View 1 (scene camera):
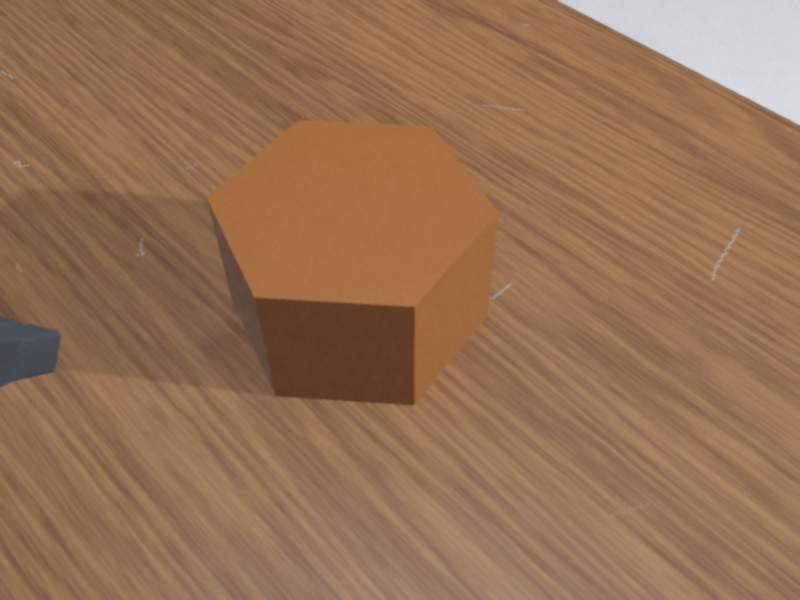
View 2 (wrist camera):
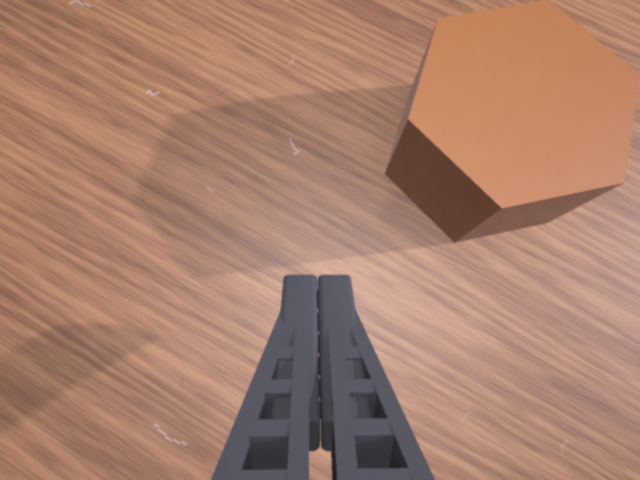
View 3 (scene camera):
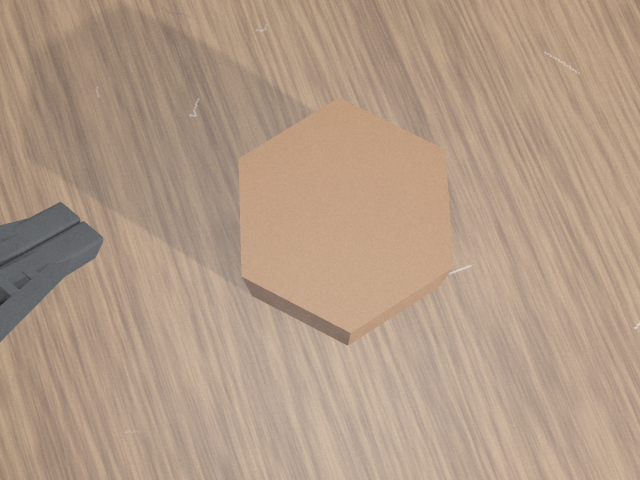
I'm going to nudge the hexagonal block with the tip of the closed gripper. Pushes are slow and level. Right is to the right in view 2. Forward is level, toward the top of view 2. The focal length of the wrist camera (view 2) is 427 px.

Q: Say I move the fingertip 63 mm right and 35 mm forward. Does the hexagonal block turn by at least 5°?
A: Yes.

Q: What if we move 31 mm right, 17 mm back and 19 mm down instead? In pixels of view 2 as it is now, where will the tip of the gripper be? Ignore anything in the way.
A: (420, 354)
